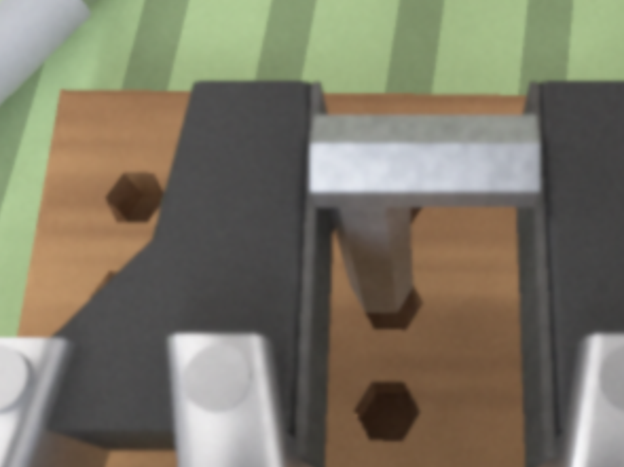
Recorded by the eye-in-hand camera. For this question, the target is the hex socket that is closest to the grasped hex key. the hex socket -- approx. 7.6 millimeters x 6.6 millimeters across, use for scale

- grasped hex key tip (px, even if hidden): (381,286)
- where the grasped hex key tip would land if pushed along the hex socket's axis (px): (386,303)
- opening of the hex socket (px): (391,302)

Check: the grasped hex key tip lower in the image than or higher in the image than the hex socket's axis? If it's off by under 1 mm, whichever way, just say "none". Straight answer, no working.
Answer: none
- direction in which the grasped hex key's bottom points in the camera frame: [0.00, 0.37, 0.93]

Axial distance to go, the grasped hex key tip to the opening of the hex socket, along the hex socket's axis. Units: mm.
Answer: Hard to tell from nearly end-on: about 6 to 19 mm. A side view would settle it.
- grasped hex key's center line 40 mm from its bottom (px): (359,146)
